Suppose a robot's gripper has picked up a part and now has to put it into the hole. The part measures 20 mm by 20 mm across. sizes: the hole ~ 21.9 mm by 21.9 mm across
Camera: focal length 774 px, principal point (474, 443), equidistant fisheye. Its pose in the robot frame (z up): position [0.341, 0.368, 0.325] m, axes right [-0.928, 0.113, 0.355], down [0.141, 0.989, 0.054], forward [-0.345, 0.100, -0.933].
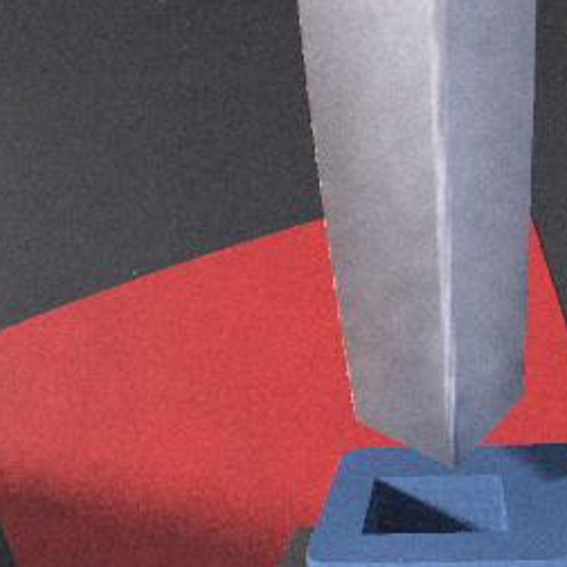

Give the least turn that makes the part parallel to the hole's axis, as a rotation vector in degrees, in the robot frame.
[25, -3, -9]
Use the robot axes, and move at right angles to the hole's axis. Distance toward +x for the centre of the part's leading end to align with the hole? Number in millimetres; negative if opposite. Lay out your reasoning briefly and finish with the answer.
Move to the right ≈ -1.0 mm, along [-0.95, 0.09, 0.31]
Move away from the viewer ≈ -3.9 mm, along [-0.32, -0.25, -0.91]
x: -1.0 × -0.95 + -3.9 × -0.32 = 2.2 mm
Answer: +2.2
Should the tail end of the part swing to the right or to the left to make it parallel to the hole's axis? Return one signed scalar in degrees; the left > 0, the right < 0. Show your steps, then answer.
Tip at (439, 404)
50 mm back along its center line: (423, 103)
If it were straight, that would be at (432, 82)
The difference has a component of 8.5 px to the left
At about 7.52 px/mm, that's 8.5 / 7.52 = 1.1 mm
Its tail end leans asin(1.1 / 50) = 1° that way, so its tip points to the right
Answer: -1
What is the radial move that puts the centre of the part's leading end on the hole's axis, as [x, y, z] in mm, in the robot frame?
[2.2, 0.9, 3.3]
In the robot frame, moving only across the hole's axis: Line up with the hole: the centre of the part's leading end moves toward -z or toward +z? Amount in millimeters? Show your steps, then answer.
Move to the right ≈ -1.0 mm, along [-0.95, 0.09, 0.31]
Move away from the viewer ≈ -3.9 mm, along [-0.32, -0.25, -0.91]
z: -1.0 × 0.31 + -3.9 × -0.91 = 3.2 mm
Answer: +z, 3.2 mm
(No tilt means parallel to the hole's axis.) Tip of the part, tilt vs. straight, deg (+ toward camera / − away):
-26°
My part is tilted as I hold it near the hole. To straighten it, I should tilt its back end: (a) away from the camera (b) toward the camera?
a
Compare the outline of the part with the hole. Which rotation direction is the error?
Clockwise
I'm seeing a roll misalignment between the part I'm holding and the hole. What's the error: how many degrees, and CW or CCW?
35° CW
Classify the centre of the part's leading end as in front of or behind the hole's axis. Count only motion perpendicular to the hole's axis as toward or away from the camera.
behind
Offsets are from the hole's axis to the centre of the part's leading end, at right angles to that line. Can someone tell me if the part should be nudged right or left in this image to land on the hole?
It should be nudged left.
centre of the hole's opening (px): (436, 502)
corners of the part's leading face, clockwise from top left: (351, 417), (426, 349), (526, 392), (455, 470)
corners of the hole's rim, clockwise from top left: (375, 477), (500, 474), (508, 531), (361, 534)
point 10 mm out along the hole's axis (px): (434, 443)
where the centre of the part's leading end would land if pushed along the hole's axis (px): (442, 492)
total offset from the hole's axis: 4.1 mm
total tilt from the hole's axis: 26°
